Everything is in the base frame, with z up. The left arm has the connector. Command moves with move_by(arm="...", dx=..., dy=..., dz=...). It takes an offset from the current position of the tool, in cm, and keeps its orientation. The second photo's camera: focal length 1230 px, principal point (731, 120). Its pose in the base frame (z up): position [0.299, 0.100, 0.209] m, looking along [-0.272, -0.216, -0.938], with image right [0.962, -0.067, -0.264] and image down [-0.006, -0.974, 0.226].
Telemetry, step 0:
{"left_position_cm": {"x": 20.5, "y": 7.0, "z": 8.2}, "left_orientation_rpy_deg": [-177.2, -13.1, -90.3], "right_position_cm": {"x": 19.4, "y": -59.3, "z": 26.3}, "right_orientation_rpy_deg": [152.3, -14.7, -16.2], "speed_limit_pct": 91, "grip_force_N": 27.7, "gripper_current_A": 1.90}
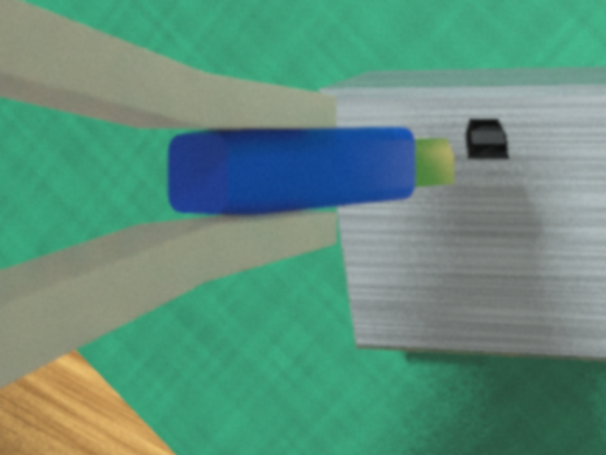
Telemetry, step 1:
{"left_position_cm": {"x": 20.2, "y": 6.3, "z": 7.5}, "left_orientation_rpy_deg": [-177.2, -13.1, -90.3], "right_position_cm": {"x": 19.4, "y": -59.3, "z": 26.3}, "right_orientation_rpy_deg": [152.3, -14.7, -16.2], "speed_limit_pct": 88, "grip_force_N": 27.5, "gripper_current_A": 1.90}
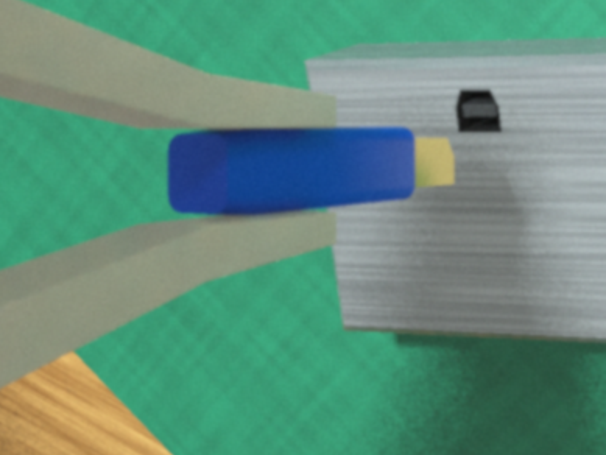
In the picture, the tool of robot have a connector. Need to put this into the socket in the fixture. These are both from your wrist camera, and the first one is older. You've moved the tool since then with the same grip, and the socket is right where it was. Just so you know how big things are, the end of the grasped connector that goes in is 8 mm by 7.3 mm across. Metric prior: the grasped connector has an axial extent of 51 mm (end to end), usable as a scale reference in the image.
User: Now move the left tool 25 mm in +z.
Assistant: move_by(arm="left", dx=0.0, dy=0.0, dz=2.5)
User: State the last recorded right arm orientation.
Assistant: [152.3, -14.7, -16.2]
